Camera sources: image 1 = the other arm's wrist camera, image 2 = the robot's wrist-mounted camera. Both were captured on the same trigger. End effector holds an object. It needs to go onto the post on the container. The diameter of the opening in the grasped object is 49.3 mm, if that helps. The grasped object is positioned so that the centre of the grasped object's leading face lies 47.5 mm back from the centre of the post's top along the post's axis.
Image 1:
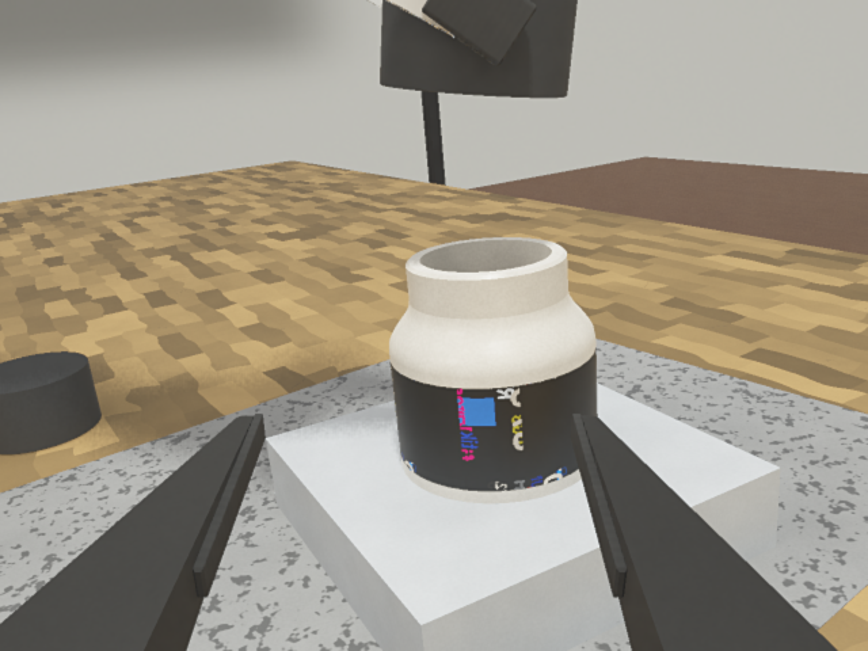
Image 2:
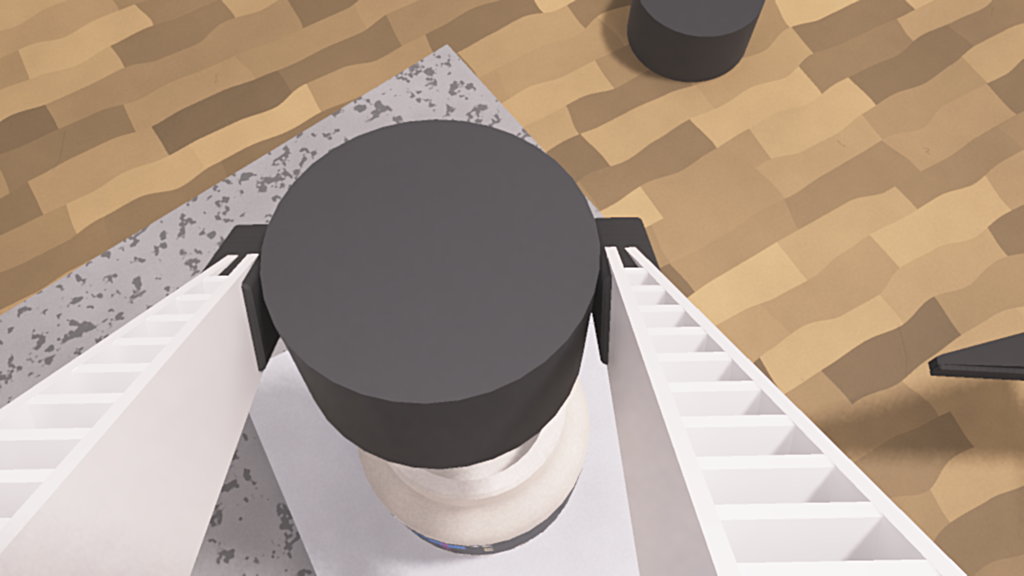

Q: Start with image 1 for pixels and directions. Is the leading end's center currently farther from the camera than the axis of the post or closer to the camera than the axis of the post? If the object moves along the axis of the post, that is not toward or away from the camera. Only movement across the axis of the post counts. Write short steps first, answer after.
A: Image 1: leading end at (473, 90), post at (485, 254)
Image 2: leading end at (443, 332), post at (466, 397)
Let g be the gap along the axis, d the offset away from image 1's camera, and s the offset to the right in image 1
s ≈ -0.3 mm
In image 1 it looks 46.5 mm out along the axis: 0.97 g + 0.24 d = 46.5
In image 2 it looks -1.4 mm across the axis (right is positive): -0.96 d + 0.29 s = -1.4
Solving: g = 47.6 mm, d = 1.4 mm
So: farther
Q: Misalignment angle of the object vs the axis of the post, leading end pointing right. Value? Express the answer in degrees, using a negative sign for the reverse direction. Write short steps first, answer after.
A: Leading end at (473, 90)
10 mm back along its center line: (475, 52)
If it were straight, that would be at (470, 52)
The difference has a component of 5.2 px right
At about 3.6 px/mm, that's 5.2 / 3.6 = 1.4 mm
Its back end leans asin(1.4 / 10) = 8° that way, so its leading end points left
So: -8
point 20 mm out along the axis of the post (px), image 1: (480, 188)
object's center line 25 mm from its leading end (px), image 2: (433, 260)
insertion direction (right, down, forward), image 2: [0.01, 0.38, 0.92]
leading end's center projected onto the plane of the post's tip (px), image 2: (461, 397)
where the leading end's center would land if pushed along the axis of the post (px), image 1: (484, 253)
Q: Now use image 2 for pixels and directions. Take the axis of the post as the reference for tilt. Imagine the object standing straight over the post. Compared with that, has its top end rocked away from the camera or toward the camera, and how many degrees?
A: Away from the camera, 8 degrees.
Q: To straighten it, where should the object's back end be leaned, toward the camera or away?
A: It should be leaned toward the camera.
